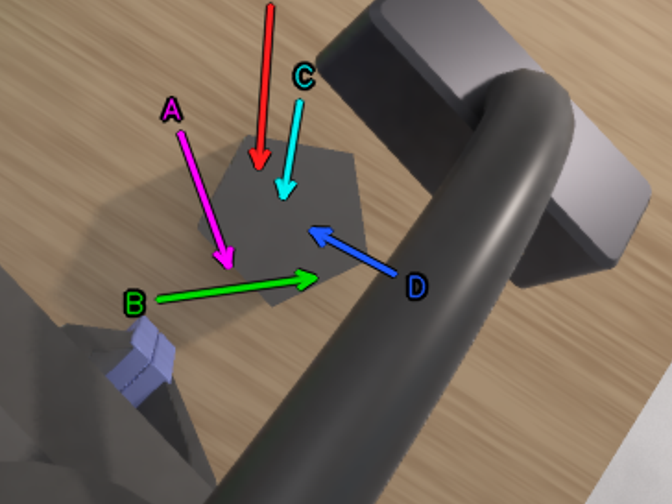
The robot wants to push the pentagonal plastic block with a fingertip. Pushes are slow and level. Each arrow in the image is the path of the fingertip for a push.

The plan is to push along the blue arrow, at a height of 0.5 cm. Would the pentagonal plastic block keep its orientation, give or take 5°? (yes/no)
yes
